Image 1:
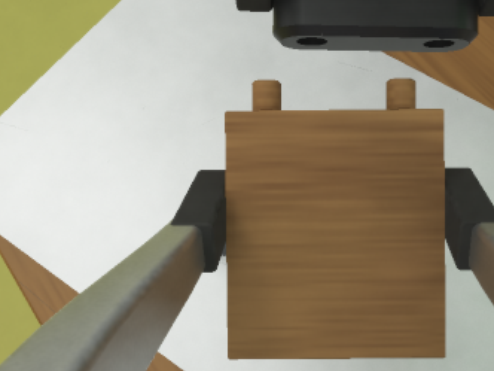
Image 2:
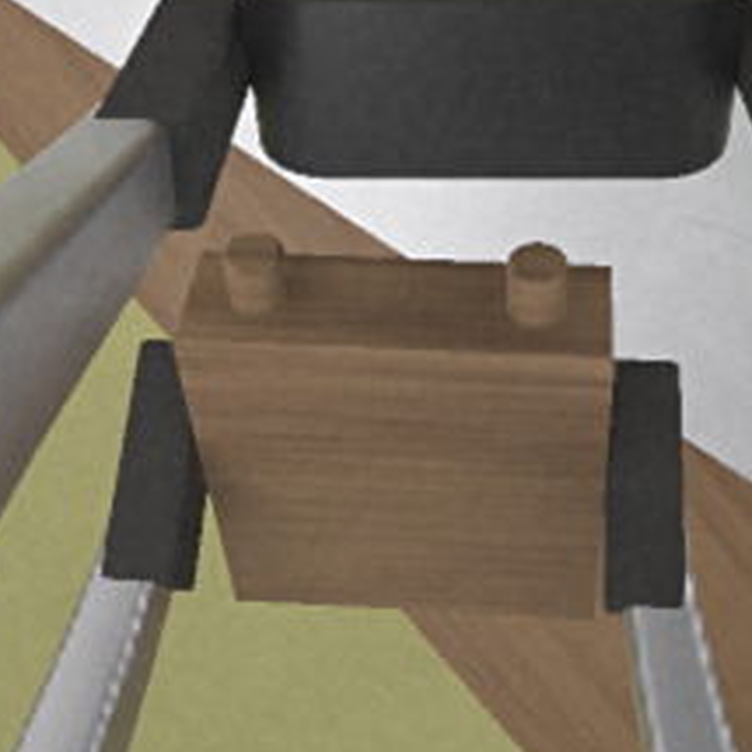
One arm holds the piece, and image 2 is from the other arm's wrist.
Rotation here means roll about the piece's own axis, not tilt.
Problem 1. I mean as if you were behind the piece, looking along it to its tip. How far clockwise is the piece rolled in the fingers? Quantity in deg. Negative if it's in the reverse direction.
0
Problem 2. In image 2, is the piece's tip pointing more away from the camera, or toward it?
Toward
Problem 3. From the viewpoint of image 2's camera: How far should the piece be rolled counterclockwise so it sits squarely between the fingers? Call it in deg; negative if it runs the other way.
0
